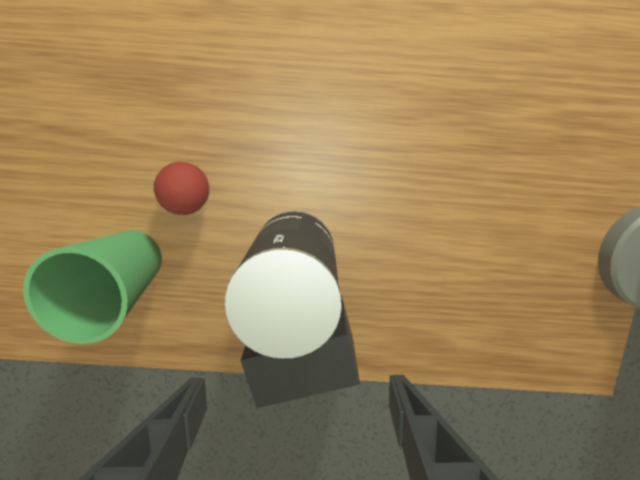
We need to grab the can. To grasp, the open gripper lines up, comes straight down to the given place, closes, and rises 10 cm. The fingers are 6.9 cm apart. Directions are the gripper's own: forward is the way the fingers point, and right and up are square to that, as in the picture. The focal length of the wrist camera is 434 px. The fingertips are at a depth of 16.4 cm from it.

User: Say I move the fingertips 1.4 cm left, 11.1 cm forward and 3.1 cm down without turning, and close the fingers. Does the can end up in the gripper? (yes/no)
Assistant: no

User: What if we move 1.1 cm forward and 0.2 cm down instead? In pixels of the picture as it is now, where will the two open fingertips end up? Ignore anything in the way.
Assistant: (213, 380) and (384, 377)

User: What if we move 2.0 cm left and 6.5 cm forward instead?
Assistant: (199, 320) and (331, 319)
